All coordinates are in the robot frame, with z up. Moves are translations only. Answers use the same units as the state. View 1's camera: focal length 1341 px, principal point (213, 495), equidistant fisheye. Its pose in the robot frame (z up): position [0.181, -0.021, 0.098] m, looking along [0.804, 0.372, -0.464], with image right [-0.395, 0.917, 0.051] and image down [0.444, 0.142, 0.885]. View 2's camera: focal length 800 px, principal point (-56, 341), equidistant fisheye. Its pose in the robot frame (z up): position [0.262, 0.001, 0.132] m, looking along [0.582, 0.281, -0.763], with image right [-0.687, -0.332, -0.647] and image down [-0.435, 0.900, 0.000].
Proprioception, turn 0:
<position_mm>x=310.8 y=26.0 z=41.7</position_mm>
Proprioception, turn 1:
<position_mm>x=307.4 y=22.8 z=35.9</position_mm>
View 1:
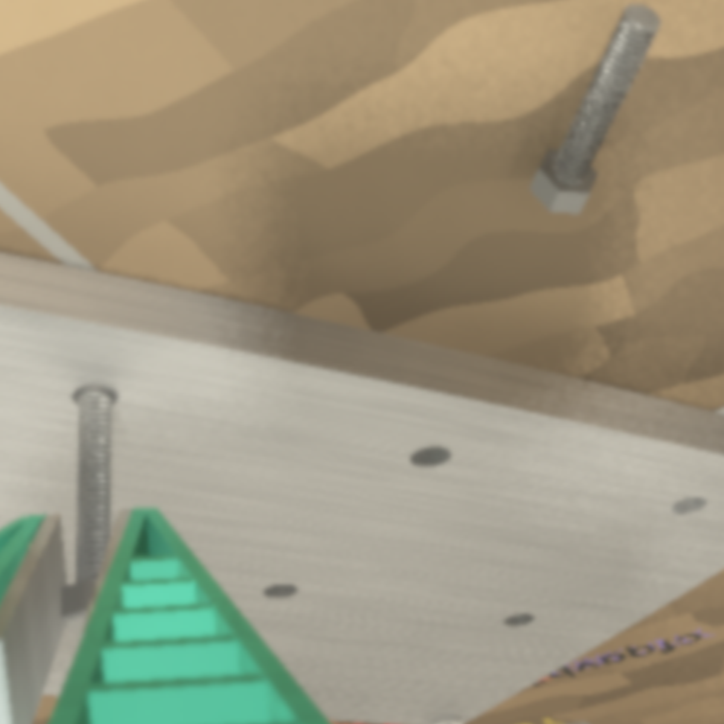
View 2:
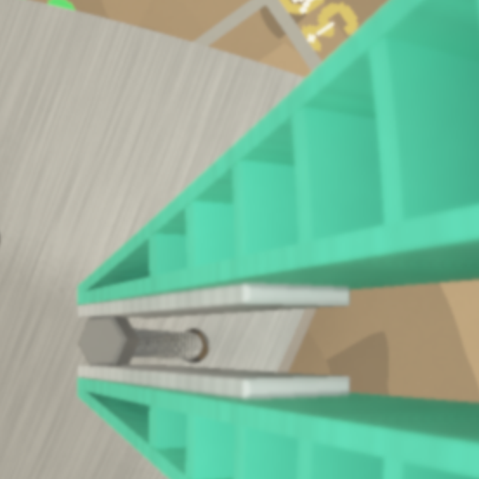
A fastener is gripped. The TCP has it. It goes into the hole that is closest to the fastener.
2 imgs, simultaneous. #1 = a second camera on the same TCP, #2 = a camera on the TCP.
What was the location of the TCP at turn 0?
x=310.8 y=26.0 z=41.7

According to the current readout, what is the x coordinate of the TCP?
307.4

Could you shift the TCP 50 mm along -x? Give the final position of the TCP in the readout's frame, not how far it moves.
x=257.4 y=22.8 z=35.9
